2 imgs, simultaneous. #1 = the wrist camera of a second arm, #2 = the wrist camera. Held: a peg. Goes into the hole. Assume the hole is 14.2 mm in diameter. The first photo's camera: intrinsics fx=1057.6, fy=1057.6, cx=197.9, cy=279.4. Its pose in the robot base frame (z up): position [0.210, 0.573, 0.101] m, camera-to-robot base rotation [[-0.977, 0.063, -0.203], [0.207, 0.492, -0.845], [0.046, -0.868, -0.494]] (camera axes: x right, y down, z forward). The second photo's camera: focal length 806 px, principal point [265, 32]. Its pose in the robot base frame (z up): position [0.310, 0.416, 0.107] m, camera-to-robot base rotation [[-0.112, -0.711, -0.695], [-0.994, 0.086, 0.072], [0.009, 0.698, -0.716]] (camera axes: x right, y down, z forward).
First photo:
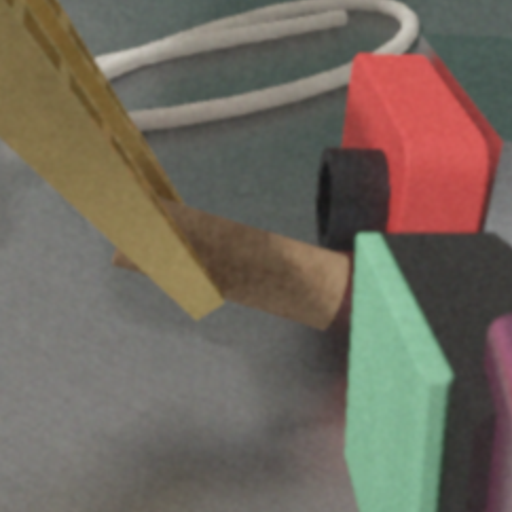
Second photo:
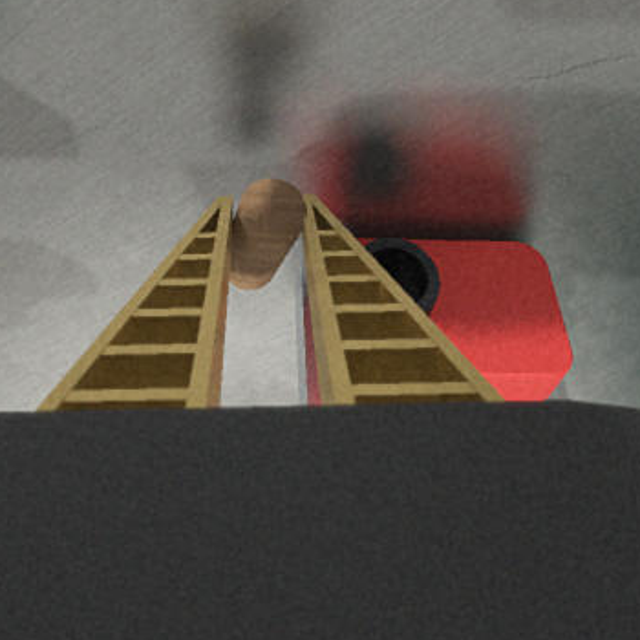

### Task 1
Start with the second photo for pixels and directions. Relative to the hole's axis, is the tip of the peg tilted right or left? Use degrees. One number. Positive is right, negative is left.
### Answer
-8
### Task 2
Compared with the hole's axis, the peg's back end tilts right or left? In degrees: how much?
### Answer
Right, 8°
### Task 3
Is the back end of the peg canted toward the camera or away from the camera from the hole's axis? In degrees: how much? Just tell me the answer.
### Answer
Toward, 14°
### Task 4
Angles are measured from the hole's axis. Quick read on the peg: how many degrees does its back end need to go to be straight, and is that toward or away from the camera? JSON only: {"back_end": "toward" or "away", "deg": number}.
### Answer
{"back_end": "away", "deg": 14}
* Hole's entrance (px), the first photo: [324, 199]
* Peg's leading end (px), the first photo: [333, 292]
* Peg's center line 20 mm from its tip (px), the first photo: [214, 255]
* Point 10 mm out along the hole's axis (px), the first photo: [270, 198]
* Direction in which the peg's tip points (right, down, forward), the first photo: [0.95, 0.29, 0.11]
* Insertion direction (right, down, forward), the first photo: [1.00, 0.02, 0.06]
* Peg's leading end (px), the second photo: [249, 261]
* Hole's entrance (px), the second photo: [396, 276]
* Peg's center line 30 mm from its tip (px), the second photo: [269, 219]
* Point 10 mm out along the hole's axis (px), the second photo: [404, 252]
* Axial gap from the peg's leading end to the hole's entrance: 3.1 mm
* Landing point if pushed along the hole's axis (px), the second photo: [248, 268]
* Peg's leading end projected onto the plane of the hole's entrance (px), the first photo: [352, 293]
